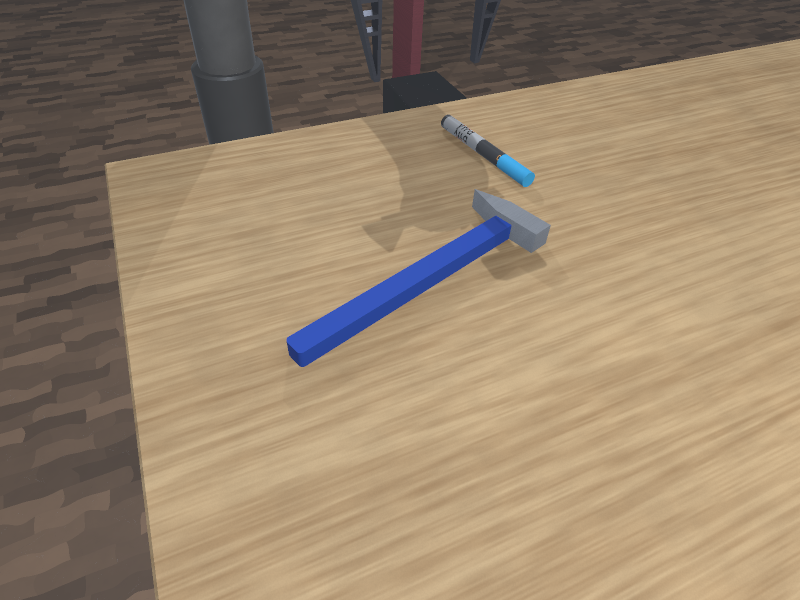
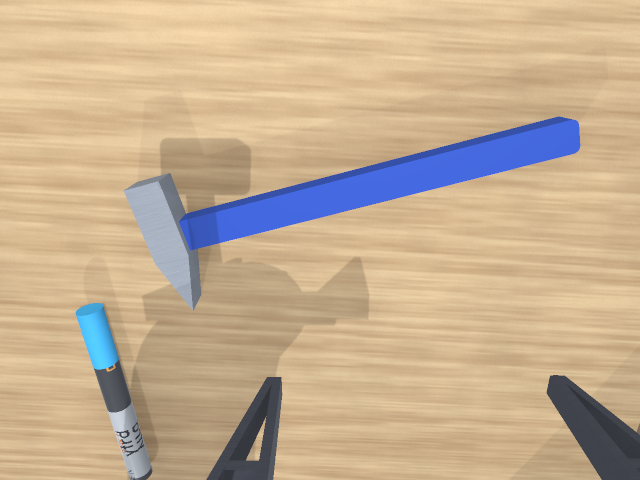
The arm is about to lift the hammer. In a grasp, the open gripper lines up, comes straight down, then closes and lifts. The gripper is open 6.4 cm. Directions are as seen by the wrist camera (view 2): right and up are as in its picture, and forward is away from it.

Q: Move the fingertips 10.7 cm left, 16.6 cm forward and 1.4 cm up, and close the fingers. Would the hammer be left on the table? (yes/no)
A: no

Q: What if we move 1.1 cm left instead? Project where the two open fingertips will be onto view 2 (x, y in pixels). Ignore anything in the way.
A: [236, 385] and [502, 384]
